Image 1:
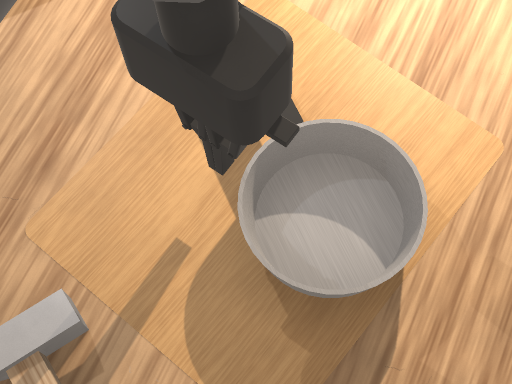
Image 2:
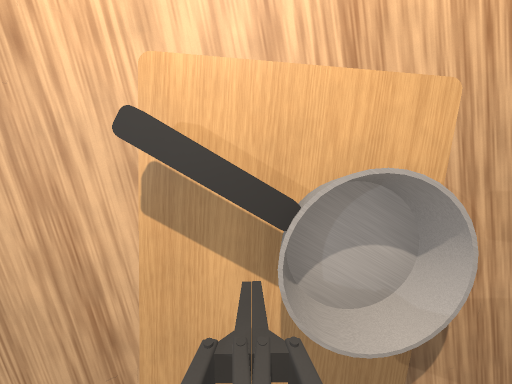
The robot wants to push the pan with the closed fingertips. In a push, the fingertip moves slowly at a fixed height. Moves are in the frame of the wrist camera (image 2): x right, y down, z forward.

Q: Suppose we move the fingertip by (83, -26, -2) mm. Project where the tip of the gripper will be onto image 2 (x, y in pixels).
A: (365, 256)

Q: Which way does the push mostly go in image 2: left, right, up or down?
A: right

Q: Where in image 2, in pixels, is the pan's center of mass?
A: (348, 246)

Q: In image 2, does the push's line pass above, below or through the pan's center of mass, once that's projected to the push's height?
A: Through it

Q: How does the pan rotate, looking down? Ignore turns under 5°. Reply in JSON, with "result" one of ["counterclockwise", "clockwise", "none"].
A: {"result": "none"}

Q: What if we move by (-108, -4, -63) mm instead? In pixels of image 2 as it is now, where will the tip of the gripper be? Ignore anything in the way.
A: (3, 350)

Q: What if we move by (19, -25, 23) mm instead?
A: (274, 249)

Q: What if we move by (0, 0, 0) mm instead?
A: (251, 291)

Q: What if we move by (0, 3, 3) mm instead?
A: (251, 293)

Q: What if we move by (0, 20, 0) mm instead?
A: (251, 318)

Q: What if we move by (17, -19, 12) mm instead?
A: (273, 260)
